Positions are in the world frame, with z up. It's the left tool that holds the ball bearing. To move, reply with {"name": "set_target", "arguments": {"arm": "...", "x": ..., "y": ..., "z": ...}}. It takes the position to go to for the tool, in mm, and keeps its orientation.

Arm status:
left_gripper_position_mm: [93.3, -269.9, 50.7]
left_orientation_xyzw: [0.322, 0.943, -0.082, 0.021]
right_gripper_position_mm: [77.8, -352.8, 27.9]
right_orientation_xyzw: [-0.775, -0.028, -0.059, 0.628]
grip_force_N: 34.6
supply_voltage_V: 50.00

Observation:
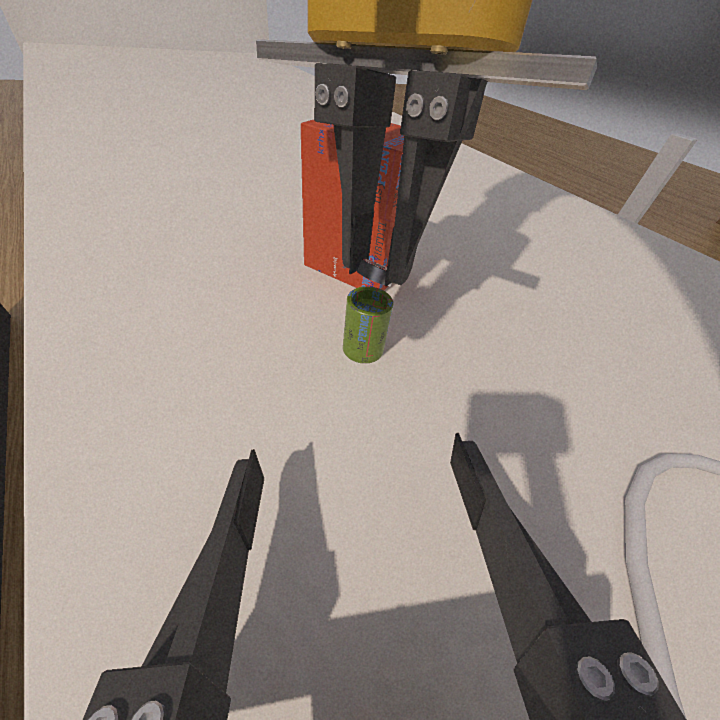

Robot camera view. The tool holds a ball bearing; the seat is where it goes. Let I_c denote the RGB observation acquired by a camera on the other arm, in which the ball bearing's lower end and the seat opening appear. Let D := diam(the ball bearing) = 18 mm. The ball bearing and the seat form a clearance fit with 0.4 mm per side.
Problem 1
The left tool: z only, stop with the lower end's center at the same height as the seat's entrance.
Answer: {"name": "set_target", "arguments": {"arm": "left", "x": 93.3, "y": -269.9, "z": 37.7}}

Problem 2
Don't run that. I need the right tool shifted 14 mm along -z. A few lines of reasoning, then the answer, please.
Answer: Now at [77.8, -352.8, 27.9]
Move by [0.0, 0.0, -14.0]
x: 77.8 + 0.0 = 77.8
y: -352.8 + 0.0 = -352.8
z: 27.9 - 14.0 = 13.9
Answer: {"name": "set_target", "arguments": {"arm": "right", "x": 77.8, "y": -352.8, "z": 13.9}}
